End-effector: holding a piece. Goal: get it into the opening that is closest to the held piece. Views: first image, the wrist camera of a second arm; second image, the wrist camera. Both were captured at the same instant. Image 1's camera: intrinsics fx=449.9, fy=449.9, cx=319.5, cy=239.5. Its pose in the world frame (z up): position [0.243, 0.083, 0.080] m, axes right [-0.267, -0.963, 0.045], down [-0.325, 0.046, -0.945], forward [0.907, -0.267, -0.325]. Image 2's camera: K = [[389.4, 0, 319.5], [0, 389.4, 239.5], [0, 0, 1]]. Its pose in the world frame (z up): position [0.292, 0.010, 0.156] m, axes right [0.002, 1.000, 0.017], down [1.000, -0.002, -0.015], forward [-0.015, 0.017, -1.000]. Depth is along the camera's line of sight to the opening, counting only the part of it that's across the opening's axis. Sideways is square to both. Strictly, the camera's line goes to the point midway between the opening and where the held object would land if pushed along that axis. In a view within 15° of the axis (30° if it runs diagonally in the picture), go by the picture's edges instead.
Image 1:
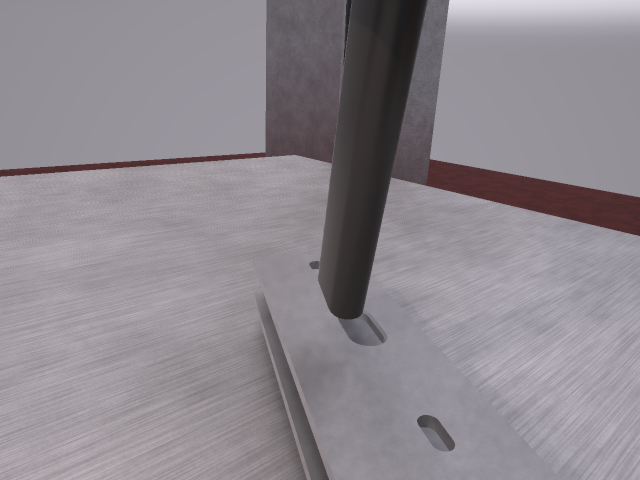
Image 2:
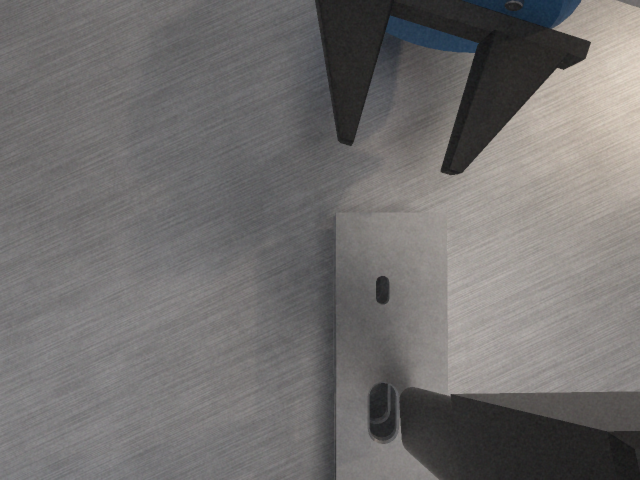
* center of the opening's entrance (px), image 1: [360, 325]
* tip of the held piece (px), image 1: [339, 292]
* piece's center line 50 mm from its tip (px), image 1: [368, 119]
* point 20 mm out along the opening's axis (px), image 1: [365, 263]
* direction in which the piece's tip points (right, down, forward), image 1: [-0.10, 0.82, 0.57]
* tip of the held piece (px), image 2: [414, 420]
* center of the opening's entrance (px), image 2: [383, 412]
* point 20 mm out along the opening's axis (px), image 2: [394, 439]
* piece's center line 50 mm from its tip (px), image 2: [478, 455]
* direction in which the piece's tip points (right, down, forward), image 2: [-0.04, 0.29, 0.96]
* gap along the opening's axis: 12.9 mm
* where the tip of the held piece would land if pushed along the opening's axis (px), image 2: [405, 404]
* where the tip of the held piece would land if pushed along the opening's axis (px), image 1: [337, 333]
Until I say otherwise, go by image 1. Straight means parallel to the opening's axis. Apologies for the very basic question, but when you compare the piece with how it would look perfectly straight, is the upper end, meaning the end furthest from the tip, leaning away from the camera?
No
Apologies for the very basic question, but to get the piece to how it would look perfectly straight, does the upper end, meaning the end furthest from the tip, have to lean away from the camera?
Yes
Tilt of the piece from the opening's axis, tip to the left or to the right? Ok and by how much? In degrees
left, 5°
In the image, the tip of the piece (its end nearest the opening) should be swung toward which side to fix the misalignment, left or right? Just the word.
right
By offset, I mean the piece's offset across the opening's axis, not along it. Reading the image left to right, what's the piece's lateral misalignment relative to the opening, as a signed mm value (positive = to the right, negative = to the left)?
-6.6 mm
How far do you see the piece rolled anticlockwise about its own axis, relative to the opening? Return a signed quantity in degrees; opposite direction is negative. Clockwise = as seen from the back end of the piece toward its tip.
0
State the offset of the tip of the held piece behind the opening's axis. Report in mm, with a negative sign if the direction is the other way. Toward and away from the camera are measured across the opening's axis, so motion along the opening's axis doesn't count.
-5.7
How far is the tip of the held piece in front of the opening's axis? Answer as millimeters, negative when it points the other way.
5.7
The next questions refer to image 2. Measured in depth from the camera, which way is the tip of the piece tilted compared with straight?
Away from the camera
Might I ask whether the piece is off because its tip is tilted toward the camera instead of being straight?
No
